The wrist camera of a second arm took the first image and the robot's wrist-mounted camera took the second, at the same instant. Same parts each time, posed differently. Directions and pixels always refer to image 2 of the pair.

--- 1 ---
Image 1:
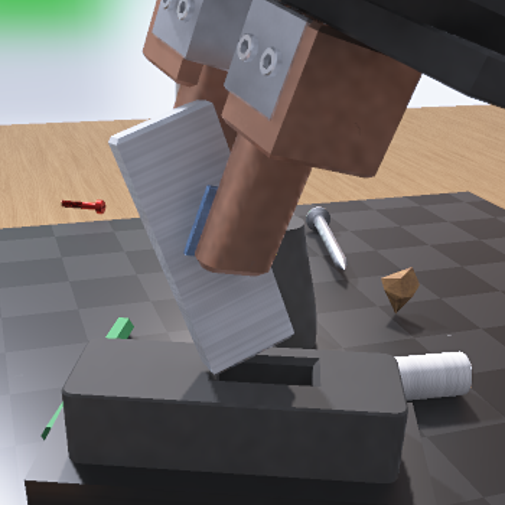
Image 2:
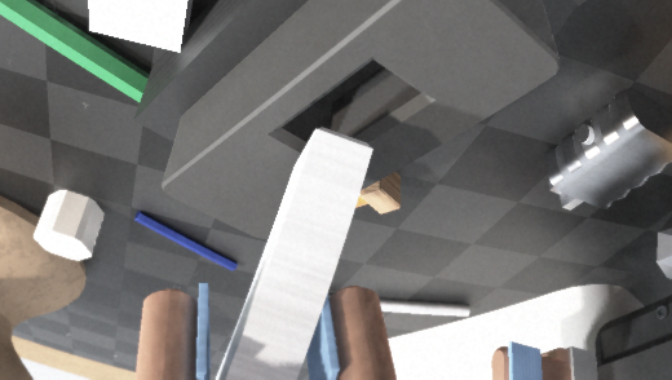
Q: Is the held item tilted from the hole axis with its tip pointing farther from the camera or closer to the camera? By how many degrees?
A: 17° closer
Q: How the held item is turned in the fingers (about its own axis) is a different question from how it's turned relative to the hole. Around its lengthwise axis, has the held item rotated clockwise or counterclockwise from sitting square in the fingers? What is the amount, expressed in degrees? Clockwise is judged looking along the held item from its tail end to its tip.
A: 2° clockwise
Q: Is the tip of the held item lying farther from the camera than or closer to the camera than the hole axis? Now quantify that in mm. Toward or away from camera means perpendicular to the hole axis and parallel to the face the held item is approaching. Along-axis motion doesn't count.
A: 3.4 mm farther
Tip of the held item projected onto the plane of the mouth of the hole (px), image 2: [333, 130]

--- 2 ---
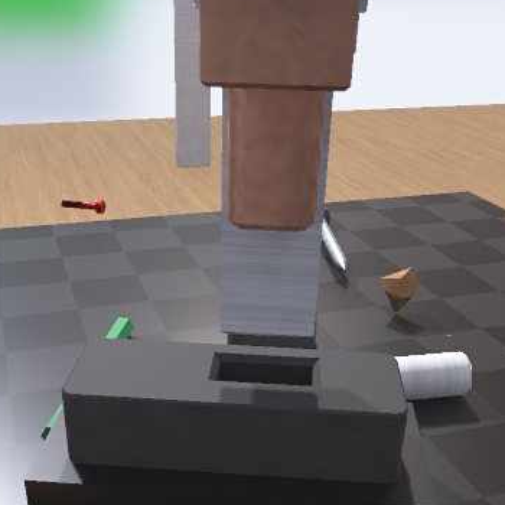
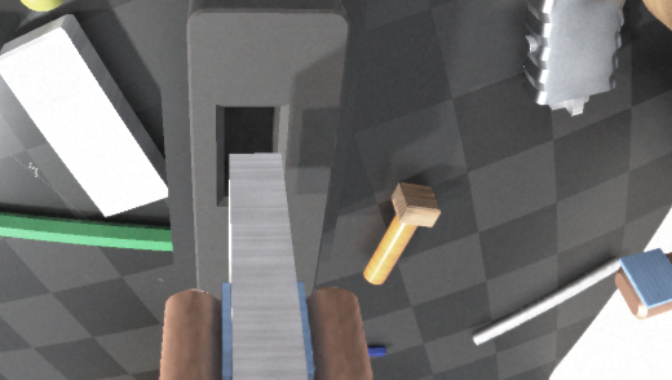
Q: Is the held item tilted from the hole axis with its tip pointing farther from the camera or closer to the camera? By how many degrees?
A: 0°
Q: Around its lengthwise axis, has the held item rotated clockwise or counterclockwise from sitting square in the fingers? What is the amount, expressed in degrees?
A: 0°
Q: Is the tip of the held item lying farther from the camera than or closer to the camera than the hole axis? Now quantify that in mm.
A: 0.0 mm
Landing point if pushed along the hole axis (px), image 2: [251, 159]

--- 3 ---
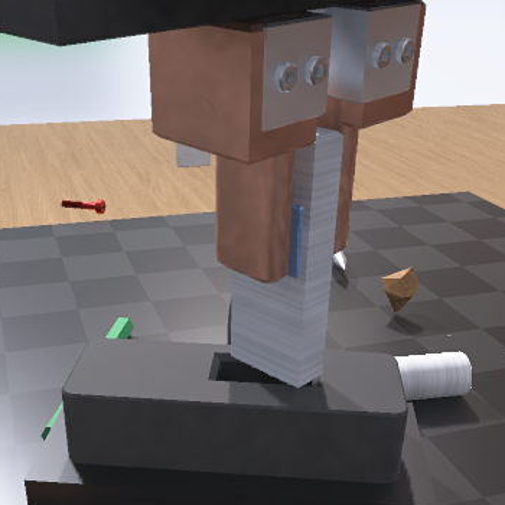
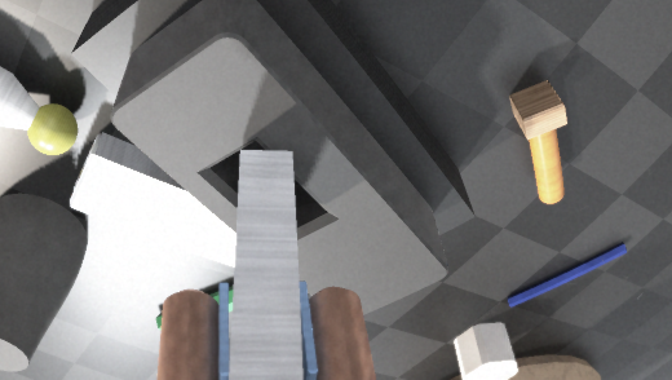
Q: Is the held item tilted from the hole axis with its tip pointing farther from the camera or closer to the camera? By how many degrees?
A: 0°
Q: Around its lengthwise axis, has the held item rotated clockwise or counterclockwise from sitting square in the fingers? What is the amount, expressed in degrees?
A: 0°
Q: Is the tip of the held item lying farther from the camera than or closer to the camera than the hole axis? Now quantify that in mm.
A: 2.0 mm closer
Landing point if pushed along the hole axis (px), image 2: [263, 189]

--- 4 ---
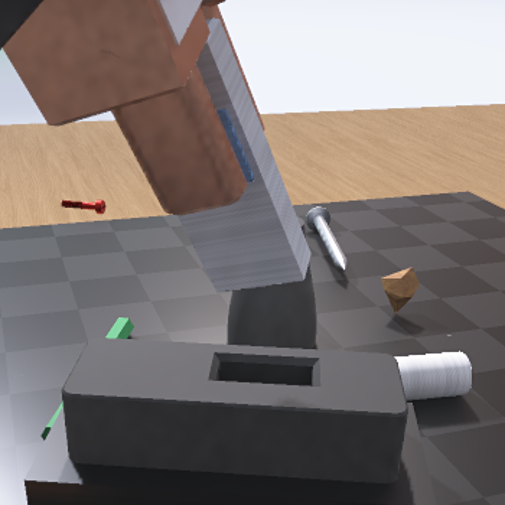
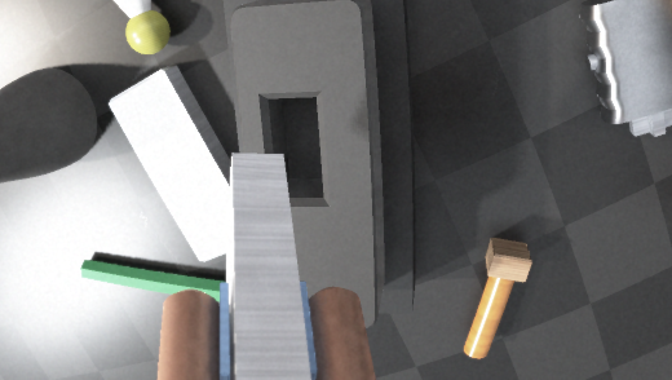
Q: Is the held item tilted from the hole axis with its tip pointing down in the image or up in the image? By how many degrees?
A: 19° up
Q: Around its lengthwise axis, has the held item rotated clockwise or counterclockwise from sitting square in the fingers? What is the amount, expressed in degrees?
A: 2° clockwise
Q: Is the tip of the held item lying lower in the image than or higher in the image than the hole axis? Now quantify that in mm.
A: 1.5 mm lower
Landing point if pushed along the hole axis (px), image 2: [282, 156]
